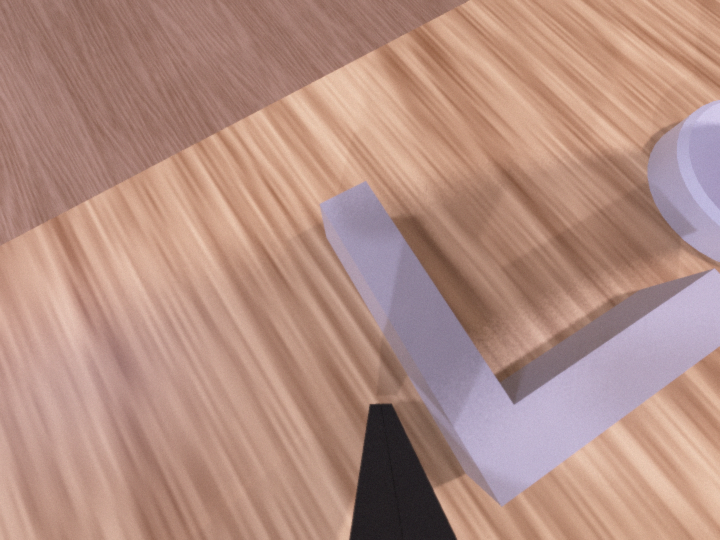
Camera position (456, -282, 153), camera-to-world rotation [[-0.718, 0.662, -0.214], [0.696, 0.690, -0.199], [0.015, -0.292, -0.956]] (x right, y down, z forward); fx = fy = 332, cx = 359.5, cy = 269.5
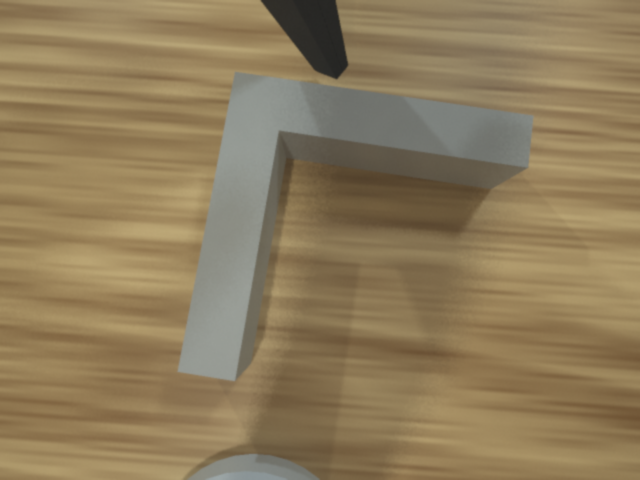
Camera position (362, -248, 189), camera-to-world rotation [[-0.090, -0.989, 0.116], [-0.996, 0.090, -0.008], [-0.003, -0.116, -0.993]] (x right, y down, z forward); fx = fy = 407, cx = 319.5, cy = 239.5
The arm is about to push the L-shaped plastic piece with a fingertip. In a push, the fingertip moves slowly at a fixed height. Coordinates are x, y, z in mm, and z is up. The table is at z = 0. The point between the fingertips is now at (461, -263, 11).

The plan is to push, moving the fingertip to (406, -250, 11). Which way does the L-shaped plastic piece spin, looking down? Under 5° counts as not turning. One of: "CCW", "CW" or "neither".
neither

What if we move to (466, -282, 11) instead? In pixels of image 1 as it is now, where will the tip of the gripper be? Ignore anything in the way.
(337, 390)
